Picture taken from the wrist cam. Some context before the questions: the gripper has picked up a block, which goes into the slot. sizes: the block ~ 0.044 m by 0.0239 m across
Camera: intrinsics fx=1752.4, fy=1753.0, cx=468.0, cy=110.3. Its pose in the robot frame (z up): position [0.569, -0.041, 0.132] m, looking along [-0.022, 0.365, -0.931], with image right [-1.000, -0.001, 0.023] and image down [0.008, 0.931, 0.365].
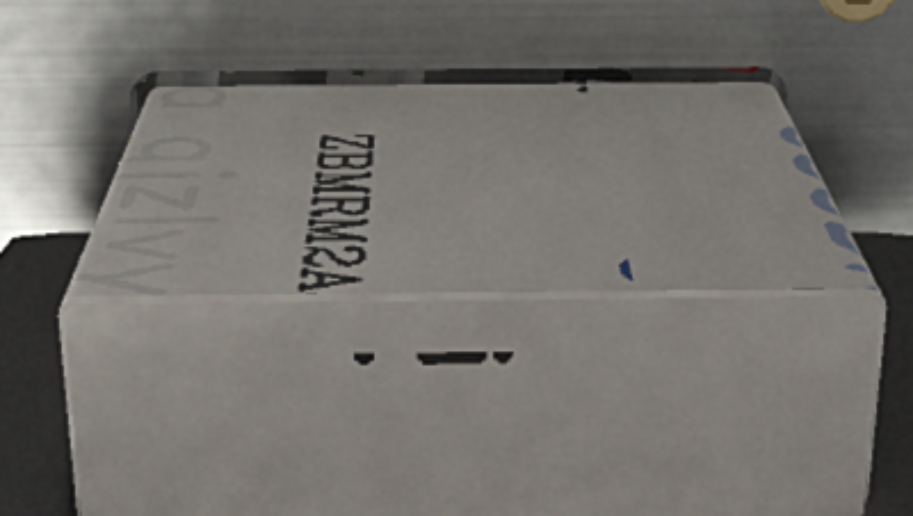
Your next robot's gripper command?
It's lined up and straight, so push it straight in.
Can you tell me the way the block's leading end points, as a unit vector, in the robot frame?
[0.00, 0.00, -1.00]
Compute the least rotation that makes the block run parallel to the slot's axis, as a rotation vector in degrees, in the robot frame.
[0, 0, 0]
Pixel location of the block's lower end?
(463, 238)
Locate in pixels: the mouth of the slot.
(460, 237)
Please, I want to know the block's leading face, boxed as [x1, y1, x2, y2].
[146, 80, 778, 386]
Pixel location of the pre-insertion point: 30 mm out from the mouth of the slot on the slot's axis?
(470, 467)
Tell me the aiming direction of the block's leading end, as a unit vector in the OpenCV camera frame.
[-0.02, -0.37, 0.93]
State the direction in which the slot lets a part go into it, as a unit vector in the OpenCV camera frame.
[-0.02, -0.37, 0.93]
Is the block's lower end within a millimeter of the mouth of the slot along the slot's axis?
yes
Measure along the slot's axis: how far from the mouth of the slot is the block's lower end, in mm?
0.2 mm
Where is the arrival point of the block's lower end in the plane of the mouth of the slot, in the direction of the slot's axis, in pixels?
(463, 237)
